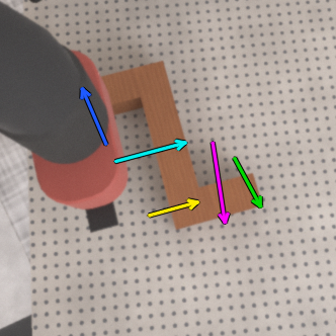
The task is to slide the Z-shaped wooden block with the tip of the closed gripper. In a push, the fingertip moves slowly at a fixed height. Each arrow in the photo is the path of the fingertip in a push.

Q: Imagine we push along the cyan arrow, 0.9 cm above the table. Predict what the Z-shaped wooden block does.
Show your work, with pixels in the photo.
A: The push goes from (115, 161) to (185, 142).
In the photo, it goes mostly right.
The center of mass is at (169, 145).
The push's line passes through the center of mass.
Pushing right, through the center of mass, slides it with almost no turn.
Answer: It slides along with almost no turn.
